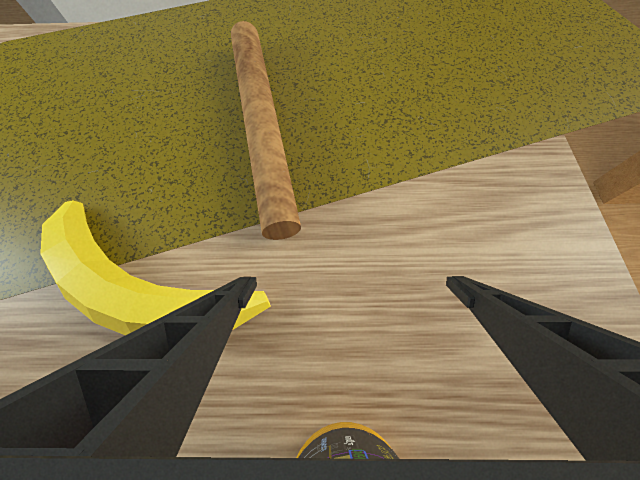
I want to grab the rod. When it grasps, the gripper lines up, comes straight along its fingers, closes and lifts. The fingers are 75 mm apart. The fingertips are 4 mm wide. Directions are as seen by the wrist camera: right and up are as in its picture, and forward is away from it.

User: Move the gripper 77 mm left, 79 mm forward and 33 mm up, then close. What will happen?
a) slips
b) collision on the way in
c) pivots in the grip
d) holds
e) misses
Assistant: b
